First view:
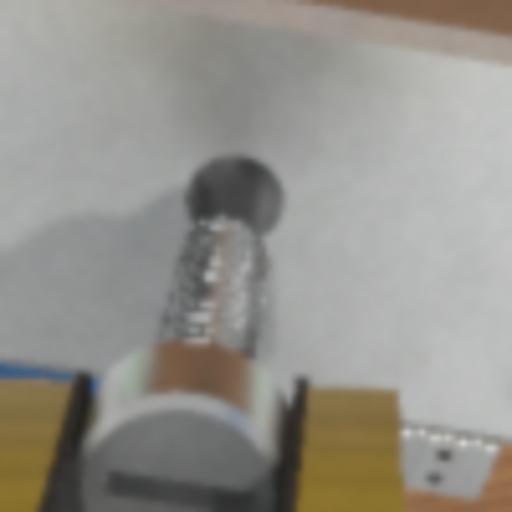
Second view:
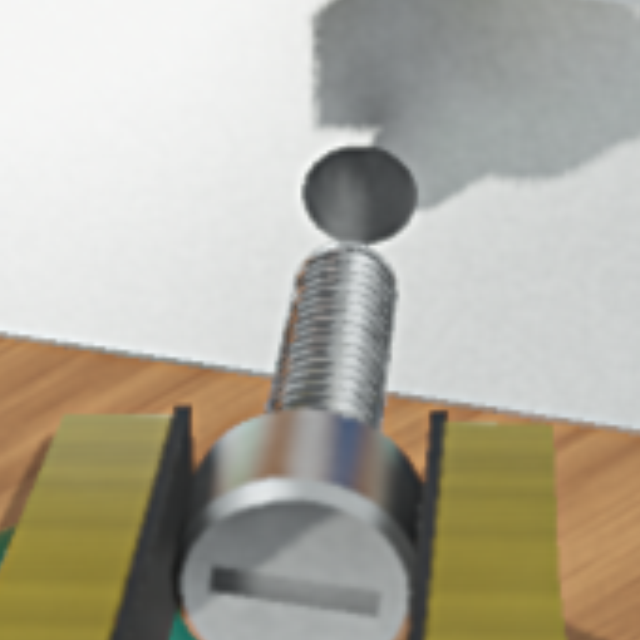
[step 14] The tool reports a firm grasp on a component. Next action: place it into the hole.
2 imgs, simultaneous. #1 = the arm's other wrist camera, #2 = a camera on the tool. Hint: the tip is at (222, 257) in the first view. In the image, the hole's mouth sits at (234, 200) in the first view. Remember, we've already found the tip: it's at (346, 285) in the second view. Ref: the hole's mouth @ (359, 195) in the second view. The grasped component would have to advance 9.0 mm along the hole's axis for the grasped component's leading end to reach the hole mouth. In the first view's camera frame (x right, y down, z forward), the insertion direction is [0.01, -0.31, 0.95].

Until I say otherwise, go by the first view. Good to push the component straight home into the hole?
Yes. It's lined up and straight, so guide it straight in.
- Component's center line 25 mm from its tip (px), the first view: (180, 485)
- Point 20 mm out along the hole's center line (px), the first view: (206, 352)
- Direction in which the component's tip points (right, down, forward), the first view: [0.01, -0.32, 0.95]
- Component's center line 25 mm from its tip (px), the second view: (297, 581)
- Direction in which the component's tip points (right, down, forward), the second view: [0.01, -0.38, 0.93]
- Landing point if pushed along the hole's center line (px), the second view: (359, 201)
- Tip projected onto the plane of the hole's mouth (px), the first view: (234, 195)
